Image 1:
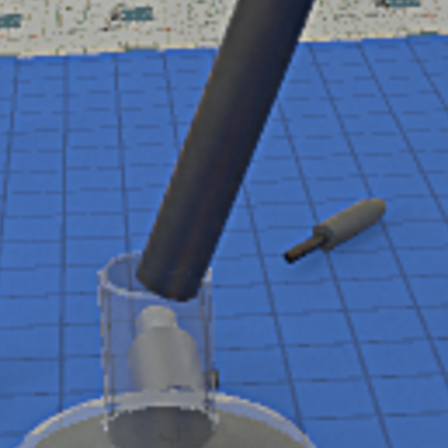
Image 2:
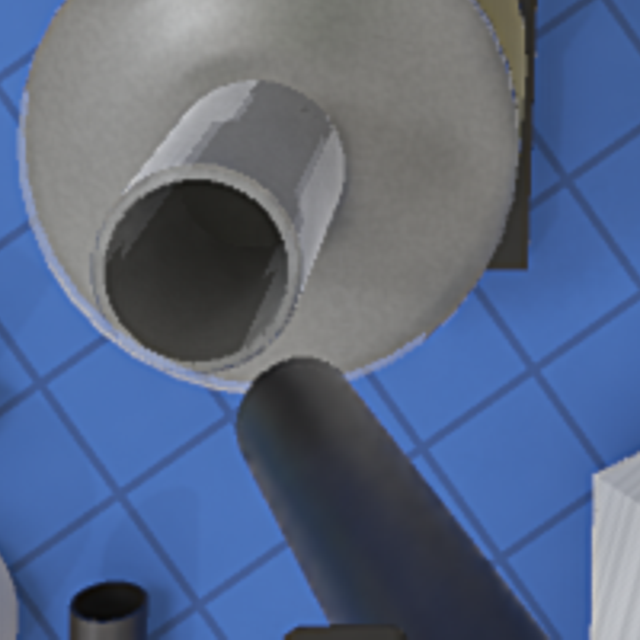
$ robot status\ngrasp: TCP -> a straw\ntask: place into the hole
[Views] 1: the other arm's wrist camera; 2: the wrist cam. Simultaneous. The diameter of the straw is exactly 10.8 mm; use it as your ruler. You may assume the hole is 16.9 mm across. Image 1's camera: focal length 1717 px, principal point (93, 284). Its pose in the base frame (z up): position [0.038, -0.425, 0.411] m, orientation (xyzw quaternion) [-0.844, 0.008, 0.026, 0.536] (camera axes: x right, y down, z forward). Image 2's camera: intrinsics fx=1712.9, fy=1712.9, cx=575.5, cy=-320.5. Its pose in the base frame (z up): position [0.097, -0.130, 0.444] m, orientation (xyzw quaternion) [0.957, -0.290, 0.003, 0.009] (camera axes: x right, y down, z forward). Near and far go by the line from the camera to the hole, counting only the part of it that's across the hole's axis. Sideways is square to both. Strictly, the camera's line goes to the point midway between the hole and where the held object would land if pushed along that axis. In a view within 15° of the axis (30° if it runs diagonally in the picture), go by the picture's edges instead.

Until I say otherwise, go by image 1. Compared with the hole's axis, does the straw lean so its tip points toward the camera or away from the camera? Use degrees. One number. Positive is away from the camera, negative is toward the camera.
6.4
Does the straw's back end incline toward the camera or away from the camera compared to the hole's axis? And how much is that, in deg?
Toward, 6.4°
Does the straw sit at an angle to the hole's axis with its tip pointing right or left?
Left
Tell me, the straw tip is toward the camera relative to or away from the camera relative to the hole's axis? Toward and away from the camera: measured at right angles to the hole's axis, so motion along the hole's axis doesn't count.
Toward
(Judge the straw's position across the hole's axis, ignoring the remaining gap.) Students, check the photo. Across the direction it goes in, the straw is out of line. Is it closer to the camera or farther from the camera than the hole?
Closer
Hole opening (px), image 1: (154, 271)
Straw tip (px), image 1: (167, 282)
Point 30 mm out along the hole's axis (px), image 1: (148, 105)
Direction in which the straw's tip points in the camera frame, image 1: [-0.29, 0.81, 0.51]
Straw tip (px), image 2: (296, 419)
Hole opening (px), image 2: (196, 270)
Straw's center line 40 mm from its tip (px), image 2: (417, 608)
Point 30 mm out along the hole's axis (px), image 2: (110, 417)
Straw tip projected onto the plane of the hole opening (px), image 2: (305, 394)
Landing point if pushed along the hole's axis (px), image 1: (168, 310)
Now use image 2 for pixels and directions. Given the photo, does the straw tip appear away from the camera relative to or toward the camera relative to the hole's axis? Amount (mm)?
Away, 6.4 mm
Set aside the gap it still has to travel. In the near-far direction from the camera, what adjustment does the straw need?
Move it nearer the camera.
